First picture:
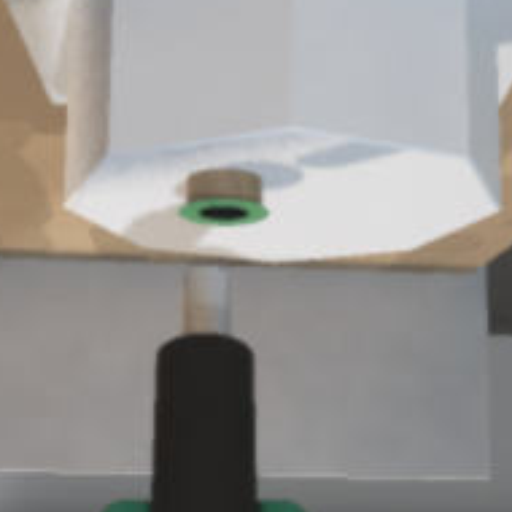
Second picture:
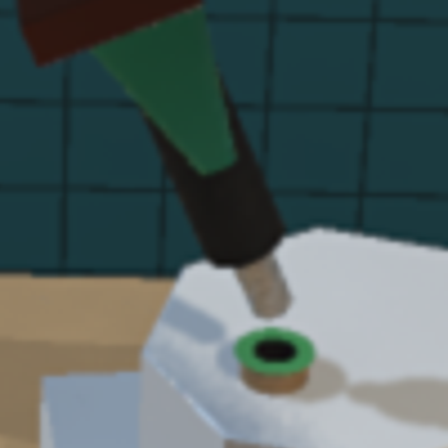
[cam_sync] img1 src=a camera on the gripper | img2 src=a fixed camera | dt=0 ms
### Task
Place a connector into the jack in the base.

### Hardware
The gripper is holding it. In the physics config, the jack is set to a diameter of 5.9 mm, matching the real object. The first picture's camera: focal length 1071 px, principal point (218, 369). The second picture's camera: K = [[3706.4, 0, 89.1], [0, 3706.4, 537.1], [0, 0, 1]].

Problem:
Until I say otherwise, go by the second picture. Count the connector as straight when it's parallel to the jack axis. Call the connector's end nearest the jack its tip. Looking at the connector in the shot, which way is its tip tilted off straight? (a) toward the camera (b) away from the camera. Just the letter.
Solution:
b
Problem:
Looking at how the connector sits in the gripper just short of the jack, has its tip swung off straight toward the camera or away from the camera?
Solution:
Its tip has swung 3° away from the camera.
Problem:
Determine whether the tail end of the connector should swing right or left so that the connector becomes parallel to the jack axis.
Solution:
right
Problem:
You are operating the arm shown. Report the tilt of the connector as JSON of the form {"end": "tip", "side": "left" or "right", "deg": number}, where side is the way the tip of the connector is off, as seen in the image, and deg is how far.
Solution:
{"end": "tip", "side": "right", "deg": 22}
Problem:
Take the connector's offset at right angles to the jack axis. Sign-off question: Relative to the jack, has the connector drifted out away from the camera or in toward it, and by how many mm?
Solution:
In toward the camera, 2.1 mm
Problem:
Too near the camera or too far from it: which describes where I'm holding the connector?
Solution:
Too near the camera.
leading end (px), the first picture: (205, 276)
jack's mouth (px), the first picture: (223, 213)
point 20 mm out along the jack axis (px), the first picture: (221, 384)
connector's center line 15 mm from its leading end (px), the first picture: (204, 391)
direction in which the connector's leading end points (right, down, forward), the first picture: [0.00, -0.86, 0.51]
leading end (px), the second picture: (274, 310)
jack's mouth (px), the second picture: (275, 351)
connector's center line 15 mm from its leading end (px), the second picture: (234, 217)
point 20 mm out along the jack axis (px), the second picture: (283, 218)
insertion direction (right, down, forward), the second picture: [-0.02, 0.80, 0.61]
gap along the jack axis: 7.6 mm
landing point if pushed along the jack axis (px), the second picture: (271, 360)
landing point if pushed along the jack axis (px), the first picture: (206, 211)
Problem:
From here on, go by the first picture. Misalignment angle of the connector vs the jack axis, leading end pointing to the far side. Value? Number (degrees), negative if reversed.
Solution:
22
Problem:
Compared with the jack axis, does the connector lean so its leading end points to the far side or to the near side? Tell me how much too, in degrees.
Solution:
far side, 22°
